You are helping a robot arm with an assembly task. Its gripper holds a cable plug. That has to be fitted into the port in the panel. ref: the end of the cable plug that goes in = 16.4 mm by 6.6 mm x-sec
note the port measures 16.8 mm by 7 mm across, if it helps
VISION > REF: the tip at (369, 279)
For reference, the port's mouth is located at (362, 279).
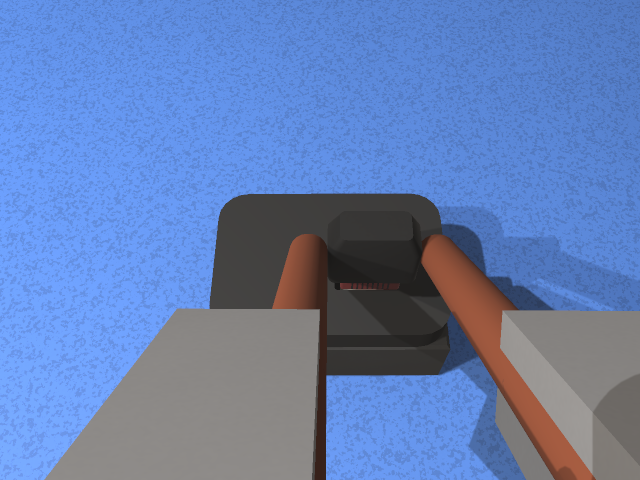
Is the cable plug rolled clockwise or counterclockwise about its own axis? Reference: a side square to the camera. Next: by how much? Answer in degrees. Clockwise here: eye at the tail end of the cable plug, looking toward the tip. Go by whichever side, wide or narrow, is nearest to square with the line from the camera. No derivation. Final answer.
8° counterclockwise
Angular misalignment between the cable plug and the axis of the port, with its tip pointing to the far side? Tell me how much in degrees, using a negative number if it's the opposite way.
0
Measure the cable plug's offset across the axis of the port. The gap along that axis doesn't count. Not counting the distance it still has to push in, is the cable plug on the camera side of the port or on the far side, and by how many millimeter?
On the camera side, 3.8 mm.
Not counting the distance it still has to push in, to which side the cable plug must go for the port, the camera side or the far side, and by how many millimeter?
To the far side, 3.8 mm.
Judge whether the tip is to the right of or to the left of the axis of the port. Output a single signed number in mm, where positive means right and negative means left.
1.9
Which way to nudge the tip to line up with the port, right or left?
left
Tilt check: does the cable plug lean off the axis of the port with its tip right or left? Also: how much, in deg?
0°
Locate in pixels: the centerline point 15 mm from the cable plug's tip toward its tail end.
(372, 252)
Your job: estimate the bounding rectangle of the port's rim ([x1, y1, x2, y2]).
[334, 268, 391, 290]
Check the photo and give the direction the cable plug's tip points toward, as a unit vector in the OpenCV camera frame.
[0.00, 0.52, 0.86]
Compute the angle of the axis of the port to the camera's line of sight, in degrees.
28
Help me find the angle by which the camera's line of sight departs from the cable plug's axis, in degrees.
28
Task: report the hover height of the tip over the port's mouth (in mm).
7.9
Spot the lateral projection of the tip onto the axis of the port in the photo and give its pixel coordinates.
(364, 266)
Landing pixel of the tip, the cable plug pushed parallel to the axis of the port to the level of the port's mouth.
(367, 291)
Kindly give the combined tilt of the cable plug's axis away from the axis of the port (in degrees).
0
